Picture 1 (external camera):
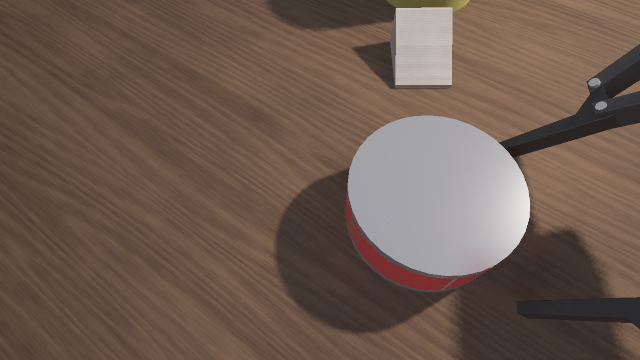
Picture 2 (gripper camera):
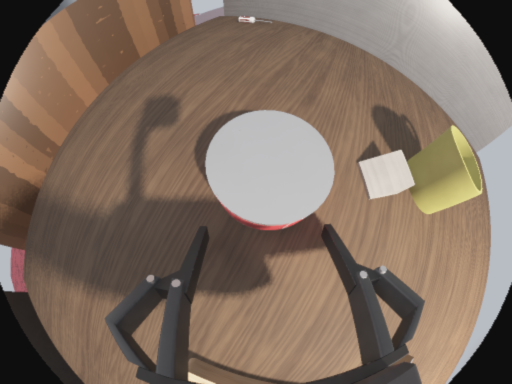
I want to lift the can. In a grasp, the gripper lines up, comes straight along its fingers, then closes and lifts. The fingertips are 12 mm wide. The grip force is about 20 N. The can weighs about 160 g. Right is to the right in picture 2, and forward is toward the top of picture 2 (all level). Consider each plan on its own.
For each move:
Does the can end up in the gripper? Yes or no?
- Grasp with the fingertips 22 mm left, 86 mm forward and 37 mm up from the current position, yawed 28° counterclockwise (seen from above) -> No
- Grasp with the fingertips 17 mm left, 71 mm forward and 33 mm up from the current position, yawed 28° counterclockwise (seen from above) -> No
